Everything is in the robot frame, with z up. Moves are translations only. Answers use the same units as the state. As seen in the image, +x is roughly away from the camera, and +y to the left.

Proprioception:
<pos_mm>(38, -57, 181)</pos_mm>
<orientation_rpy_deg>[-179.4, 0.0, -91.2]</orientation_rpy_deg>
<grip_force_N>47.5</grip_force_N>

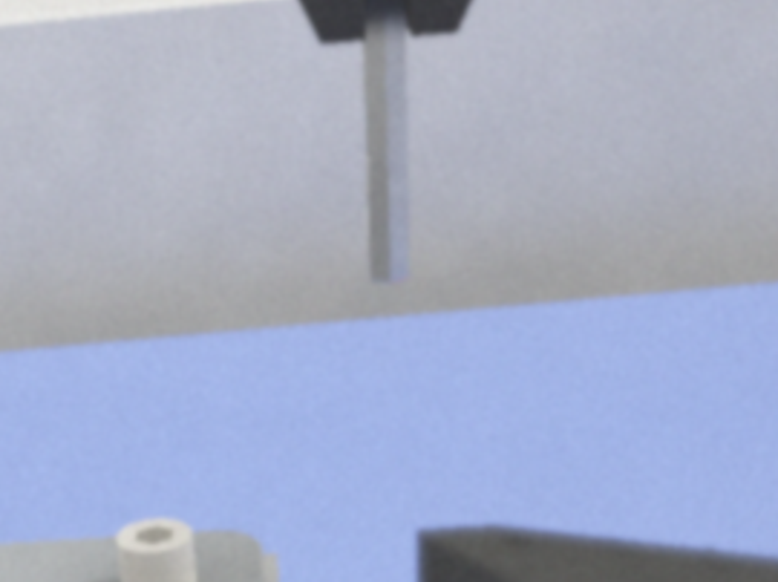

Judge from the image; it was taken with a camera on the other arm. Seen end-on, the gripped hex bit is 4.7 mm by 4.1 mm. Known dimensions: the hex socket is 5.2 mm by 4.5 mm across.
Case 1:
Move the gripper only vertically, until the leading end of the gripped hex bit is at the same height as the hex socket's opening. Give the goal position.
(38, -57, 152)
